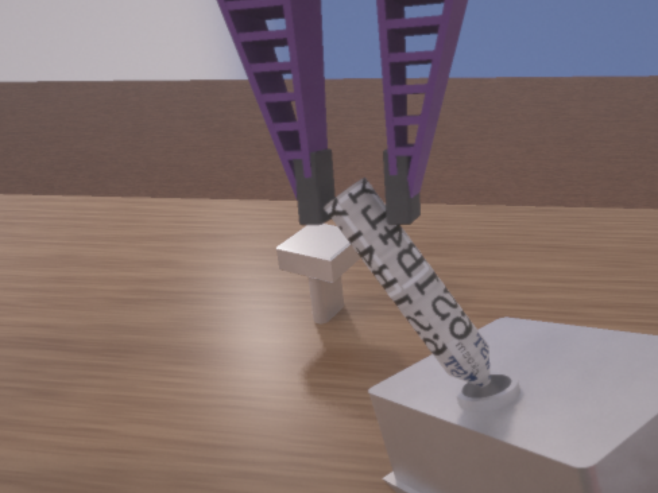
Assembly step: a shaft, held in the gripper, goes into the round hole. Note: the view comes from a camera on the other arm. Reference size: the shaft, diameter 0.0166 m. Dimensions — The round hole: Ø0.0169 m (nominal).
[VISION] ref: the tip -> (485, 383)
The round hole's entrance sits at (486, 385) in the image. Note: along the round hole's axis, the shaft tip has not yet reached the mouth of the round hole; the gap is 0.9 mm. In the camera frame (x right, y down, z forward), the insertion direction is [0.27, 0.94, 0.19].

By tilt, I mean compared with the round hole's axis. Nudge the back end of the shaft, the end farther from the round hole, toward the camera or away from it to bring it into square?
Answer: Toward the camera
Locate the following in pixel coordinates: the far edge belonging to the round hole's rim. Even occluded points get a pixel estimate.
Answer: (483, 375)
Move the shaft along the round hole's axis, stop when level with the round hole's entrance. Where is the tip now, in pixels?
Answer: (486, 385)
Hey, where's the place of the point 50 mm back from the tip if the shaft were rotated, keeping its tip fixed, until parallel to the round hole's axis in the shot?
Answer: (447, 239)
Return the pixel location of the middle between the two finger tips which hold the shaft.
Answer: (360, 220)
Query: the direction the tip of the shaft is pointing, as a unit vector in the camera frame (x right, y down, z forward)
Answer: [0.59, 0.80, 0.08]
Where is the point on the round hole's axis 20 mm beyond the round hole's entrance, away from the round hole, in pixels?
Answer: (471, 330)
